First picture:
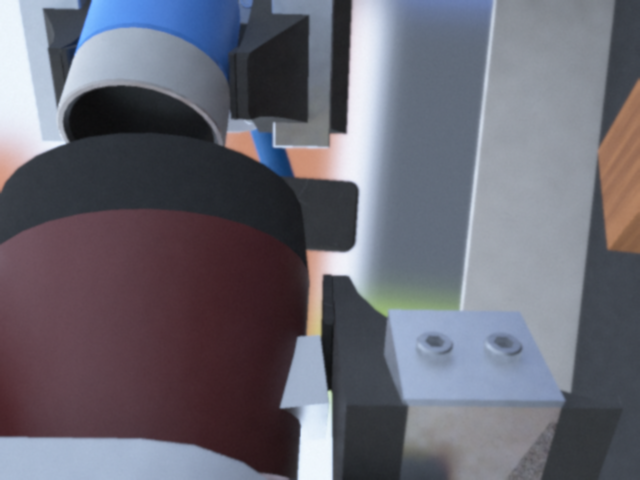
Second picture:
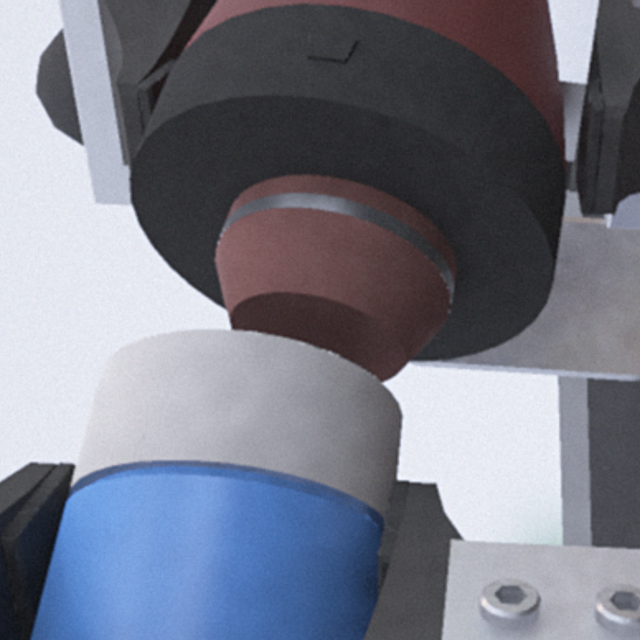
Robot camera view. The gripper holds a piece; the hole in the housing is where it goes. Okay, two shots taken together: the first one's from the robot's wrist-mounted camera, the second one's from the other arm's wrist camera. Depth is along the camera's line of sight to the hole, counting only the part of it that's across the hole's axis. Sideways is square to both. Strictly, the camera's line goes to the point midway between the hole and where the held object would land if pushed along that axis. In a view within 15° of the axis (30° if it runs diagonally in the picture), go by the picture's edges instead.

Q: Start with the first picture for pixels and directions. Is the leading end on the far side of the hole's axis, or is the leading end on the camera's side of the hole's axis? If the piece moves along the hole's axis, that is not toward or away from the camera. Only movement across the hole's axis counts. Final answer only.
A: Camera's side

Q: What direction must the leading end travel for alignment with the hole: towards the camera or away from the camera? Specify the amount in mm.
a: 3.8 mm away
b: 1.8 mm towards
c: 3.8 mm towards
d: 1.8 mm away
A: a

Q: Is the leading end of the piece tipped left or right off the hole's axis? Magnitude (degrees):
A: 6 degrees left

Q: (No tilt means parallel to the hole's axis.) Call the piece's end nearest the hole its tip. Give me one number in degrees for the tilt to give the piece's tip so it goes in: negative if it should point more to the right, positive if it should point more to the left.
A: -6°
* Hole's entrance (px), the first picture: (142, 140)
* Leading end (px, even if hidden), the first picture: (162, 172)
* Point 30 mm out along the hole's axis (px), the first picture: (118, 256)
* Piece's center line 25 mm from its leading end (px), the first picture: (157, 276)
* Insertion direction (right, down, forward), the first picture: [0.01, -0.86, 0.51]
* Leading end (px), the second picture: (317, 343)
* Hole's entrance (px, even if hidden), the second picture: (255, 404)
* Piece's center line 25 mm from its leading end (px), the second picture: (359, 193)
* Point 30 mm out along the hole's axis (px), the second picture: (289, 210)
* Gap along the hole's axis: 10.3 mm
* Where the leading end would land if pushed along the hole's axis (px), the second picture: (307, 414)
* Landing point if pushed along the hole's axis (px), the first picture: (169, 135)
